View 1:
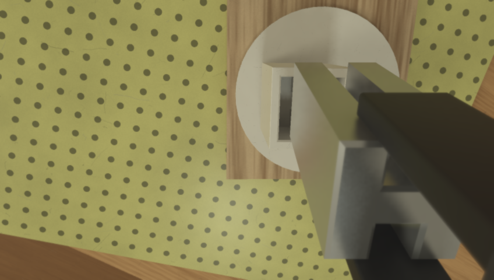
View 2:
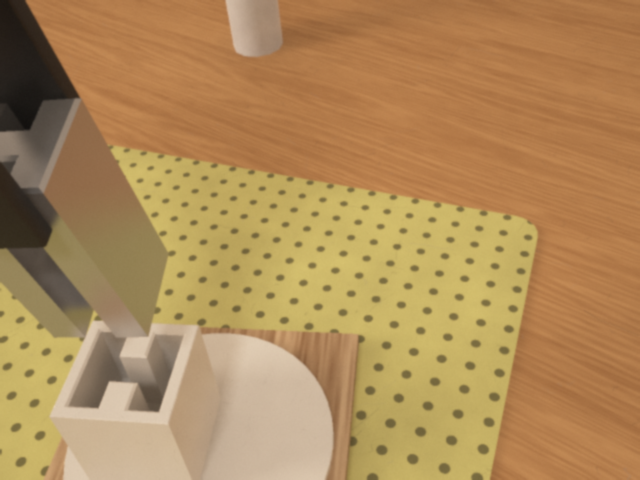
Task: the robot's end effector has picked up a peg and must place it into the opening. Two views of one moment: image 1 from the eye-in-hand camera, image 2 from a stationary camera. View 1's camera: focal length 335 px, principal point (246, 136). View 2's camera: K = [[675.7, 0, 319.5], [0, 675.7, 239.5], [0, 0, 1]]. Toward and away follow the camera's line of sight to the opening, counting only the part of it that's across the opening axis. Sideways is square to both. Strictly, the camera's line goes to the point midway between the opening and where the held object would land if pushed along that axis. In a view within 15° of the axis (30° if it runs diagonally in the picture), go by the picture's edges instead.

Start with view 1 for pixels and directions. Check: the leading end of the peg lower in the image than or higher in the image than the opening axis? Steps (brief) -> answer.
Tip at (330, 100), opening at (311, 109)
Gap along the axis ≈ 32.0 mm
Pushed straight in, it lands at (313, 91)
Its miss has a component of 16.2 px toward the top of the picture
Scale that way ≈ 1.78 px/mm
Offset = 16.2 / 1.78 = 9.1 mm
=> Higher
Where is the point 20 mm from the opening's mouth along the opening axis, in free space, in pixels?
(321, 116)
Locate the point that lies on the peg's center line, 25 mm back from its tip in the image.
(344, 120)
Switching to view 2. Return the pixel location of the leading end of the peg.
(114, 296)
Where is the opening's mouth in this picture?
(127, 368)
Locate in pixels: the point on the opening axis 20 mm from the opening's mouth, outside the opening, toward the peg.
(113, 337)
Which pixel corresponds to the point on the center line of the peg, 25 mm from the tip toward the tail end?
(87, 258)
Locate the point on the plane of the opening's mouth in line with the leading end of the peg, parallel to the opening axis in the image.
(136, 347)
